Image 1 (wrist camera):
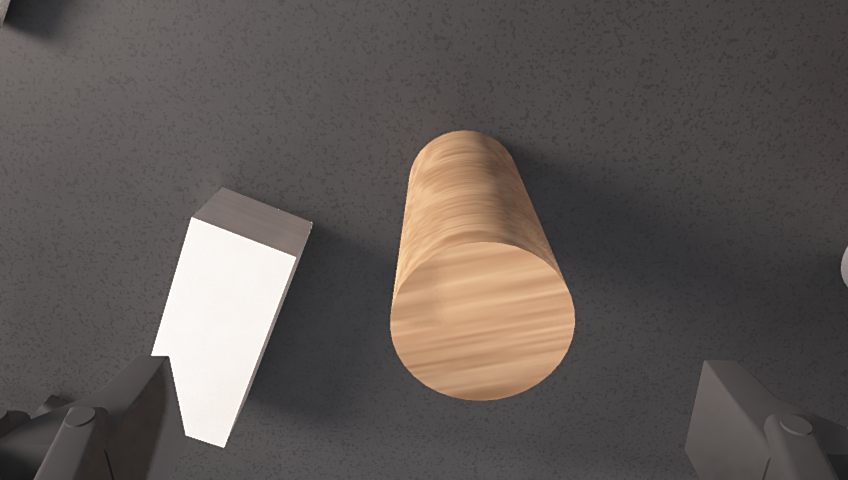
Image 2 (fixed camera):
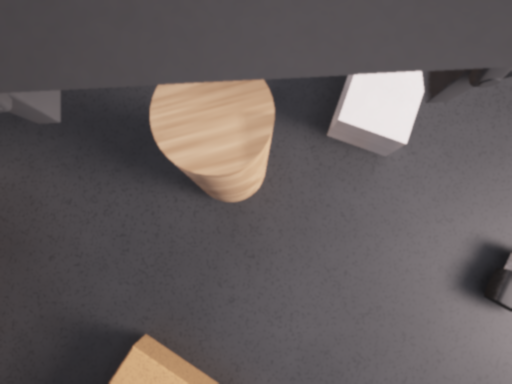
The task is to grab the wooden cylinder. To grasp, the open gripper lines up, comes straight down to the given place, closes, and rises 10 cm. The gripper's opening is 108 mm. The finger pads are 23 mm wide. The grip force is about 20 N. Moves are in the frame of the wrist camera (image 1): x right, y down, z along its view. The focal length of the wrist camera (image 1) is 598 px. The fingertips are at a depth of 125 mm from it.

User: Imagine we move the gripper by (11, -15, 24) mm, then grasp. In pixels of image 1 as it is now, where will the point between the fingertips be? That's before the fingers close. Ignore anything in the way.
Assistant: (475, 316)

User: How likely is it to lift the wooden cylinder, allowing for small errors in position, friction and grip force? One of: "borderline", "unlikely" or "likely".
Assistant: borderline

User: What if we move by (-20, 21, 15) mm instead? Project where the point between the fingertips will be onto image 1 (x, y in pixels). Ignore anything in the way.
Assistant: (346, 474)

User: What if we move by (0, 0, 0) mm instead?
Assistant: (436, 402)

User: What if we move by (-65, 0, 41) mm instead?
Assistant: (199, 364)

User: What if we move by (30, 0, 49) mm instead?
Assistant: (534, 358)
